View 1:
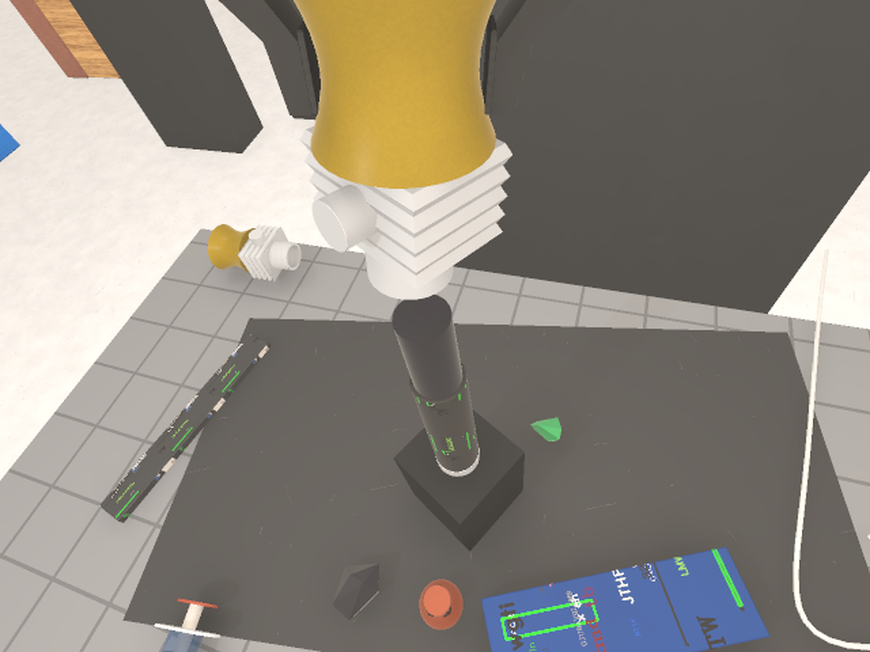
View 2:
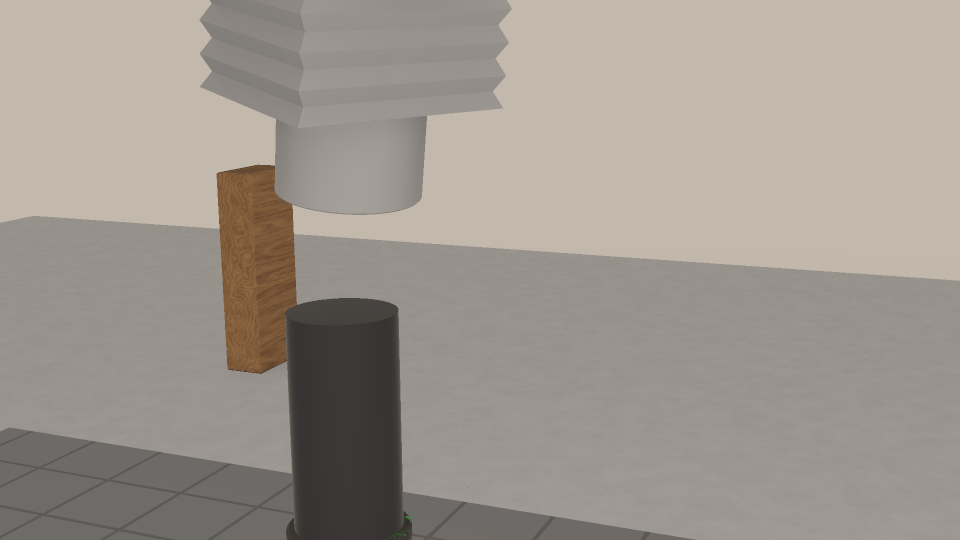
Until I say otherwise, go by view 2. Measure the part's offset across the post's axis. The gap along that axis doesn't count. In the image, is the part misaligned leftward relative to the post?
No

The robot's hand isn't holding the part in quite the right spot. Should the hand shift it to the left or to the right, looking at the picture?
It should shift it to the left.

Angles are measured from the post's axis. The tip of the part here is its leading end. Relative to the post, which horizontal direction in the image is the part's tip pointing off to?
Left

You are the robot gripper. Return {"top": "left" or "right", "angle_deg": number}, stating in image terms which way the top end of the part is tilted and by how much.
{"top": "right", "angle_deg": 4}

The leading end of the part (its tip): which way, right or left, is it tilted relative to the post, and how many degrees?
Left, 4°

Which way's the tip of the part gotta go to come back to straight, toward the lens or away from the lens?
Toward

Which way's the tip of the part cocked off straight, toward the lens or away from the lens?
Away
